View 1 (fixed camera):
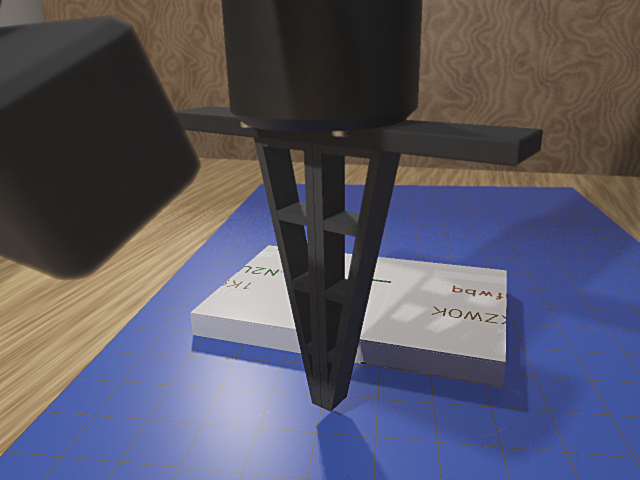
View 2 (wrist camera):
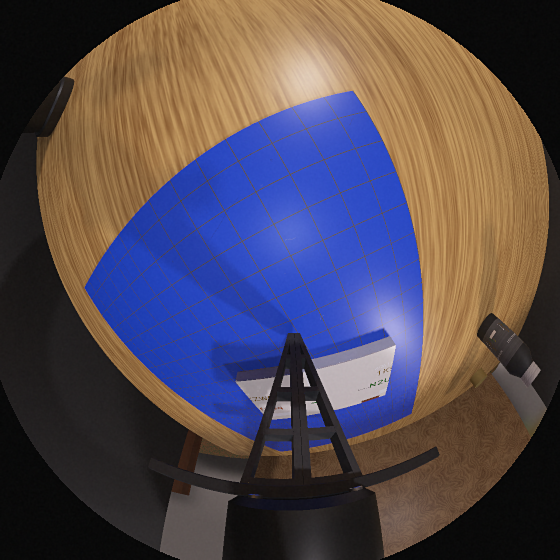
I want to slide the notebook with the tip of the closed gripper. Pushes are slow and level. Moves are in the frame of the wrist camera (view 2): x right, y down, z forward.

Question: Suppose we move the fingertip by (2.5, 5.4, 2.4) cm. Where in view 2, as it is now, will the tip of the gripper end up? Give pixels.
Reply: (316, 382)

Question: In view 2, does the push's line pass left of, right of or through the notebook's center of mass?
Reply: Through it

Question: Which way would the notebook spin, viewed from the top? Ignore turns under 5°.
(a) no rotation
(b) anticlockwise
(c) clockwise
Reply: a
